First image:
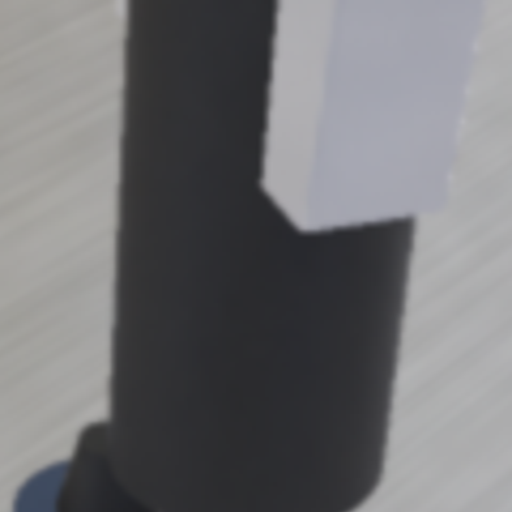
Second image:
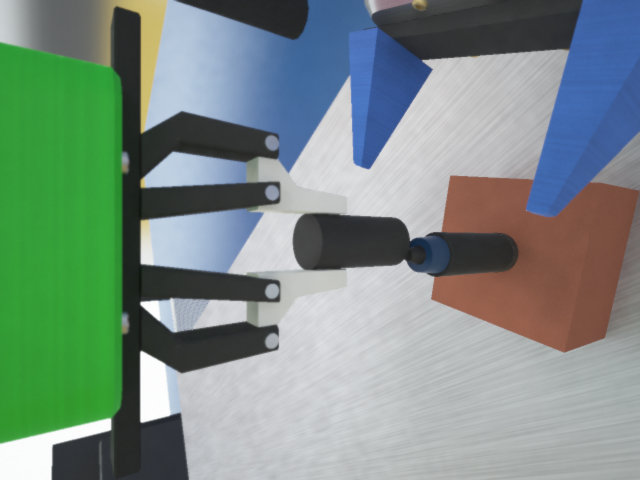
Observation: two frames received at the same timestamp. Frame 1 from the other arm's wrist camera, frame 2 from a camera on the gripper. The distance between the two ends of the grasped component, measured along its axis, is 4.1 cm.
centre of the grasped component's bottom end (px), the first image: [244, 457]
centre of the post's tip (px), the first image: [110, 437]
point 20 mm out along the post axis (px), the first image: [122, 186]
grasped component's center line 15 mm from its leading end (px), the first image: [260, 272]
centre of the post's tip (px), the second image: [407, 255]
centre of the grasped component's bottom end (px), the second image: [392, 241]
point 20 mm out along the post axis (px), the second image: [368, 256]
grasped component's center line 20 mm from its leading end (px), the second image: [353, 241]
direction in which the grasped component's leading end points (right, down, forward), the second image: [0.83, 0.00, 0.55]
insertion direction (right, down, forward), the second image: [0.83, 0.00, 0.55]
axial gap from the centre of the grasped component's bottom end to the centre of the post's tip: 0.1 mm
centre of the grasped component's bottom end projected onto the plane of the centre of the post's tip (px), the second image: [392, 241]
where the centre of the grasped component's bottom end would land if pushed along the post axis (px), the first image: [244, 459]
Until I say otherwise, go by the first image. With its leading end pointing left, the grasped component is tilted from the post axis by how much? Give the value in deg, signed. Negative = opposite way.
0
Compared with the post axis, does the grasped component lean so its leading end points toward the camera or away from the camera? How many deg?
0°
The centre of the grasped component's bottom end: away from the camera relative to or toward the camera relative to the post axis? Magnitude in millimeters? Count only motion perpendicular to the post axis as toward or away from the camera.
1.8 mm toward
